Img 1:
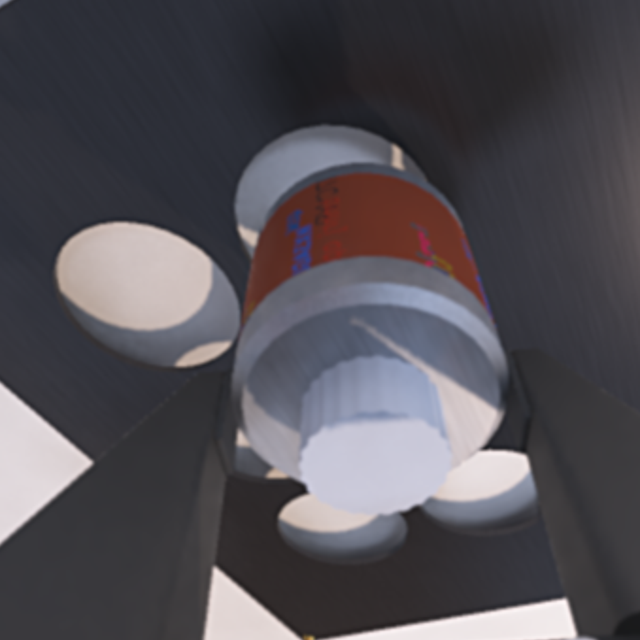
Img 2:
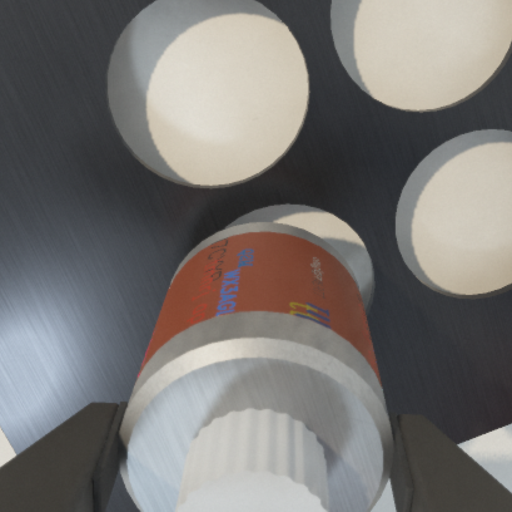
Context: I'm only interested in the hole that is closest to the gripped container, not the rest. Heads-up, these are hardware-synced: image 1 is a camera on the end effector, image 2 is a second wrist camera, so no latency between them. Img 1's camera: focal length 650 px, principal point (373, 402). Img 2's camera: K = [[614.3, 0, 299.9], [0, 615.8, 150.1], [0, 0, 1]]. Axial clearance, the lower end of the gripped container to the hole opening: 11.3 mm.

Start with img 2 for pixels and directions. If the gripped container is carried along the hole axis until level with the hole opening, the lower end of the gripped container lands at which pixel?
(261, 284)
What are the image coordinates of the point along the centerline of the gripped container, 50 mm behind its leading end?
(255, 482)
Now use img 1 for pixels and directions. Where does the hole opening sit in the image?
(336, 228)
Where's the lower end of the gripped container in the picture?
(361, 262)
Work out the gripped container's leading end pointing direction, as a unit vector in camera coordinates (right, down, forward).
[-0.05, -0.67, 0.74]
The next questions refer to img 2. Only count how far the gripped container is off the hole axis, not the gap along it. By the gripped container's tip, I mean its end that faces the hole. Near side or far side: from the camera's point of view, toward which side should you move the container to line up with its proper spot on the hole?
Far side
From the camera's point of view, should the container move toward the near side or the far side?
Toward the far side.
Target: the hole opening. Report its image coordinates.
(285, 290)
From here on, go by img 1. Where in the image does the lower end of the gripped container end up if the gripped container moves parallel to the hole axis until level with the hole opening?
(364, 234)
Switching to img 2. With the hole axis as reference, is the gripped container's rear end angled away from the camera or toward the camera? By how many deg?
Away, 2 deg
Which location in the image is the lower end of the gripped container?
(265, 307)
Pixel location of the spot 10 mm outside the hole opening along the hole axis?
(290, 310)
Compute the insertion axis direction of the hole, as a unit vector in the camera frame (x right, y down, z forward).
[-0.13, -0.25, 0.96]
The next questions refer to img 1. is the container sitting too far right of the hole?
yes
